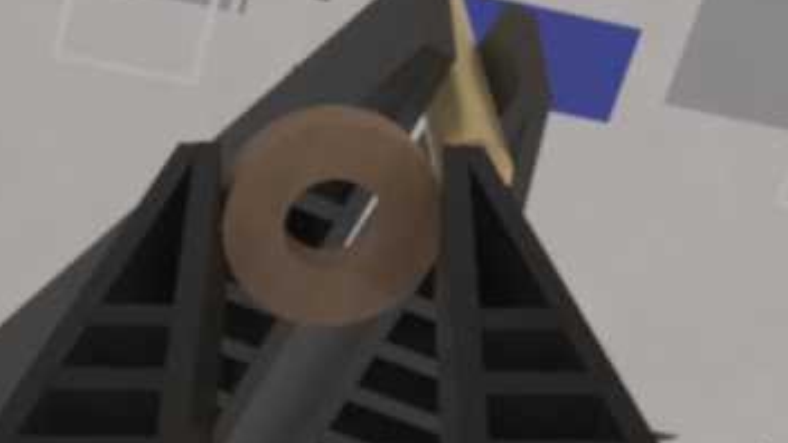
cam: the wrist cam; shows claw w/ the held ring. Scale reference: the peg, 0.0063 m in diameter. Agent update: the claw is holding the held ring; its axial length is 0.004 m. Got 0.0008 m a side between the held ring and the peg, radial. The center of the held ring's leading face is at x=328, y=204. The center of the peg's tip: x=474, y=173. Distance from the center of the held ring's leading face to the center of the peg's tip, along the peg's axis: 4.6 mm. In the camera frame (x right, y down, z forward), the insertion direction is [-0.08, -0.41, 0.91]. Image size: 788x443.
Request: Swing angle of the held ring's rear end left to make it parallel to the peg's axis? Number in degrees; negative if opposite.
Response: 5

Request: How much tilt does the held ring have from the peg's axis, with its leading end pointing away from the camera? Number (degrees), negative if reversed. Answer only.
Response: 5

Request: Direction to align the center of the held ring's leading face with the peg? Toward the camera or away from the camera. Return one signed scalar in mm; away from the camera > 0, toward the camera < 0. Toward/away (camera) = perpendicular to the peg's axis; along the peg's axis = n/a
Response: 2.1

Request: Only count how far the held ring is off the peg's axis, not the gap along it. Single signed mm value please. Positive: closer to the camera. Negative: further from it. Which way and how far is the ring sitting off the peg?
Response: 2.1

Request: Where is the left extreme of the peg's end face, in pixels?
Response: x=436, y=180

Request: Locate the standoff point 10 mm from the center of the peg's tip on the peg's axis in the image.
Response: x=490, y=236

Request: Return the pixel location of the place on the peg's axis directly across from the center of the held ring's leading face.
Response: x=481, y=201

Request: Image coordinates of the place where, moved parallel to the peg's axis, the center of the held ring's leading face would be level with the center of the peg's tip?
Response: x=325, y=177

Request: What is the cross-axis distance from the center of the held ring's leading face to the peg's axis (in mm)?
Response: 12.3
